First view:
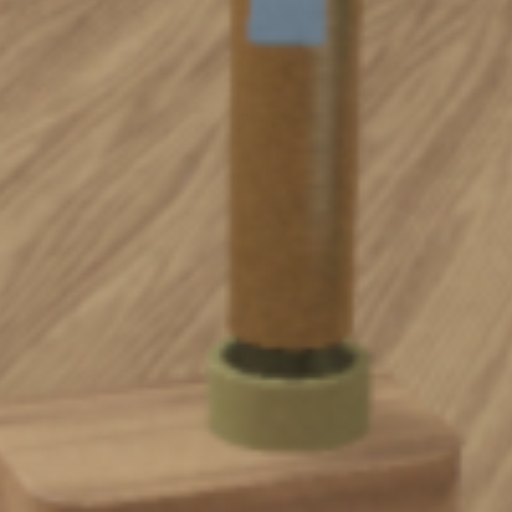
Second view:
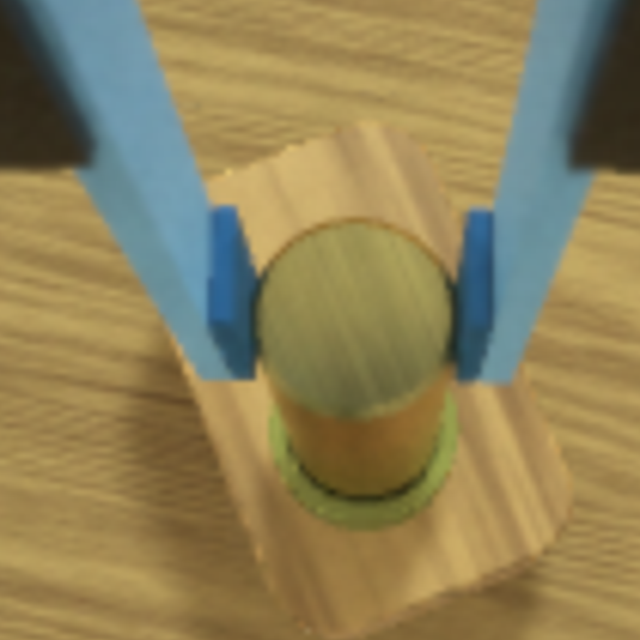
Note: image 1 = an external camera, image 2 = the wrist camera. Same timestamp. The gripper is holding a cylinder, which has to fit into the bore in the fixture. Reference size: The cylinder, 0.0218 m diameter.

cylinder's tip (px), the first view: (290, 332)
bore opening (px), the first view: (289, 355)
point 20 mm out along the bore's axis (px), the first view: (291, 245)
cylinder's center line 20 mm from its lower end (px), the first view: (292, 221)
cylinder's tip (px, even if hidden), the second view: (364, 423)
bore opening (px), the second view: (363, 428)
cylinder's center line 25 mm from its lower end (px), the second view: (361, 390)
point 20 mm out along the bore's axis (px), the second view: (361, 403)
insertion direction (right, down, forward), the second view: [0.01, 0.11, 0.99]
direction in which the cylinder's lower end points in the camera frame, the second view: [0.01, 0.11, 0.99]
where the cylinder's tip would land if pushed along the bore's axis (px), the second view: (364, 428)
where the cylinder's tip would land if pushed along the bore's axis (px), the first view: (289, 355)
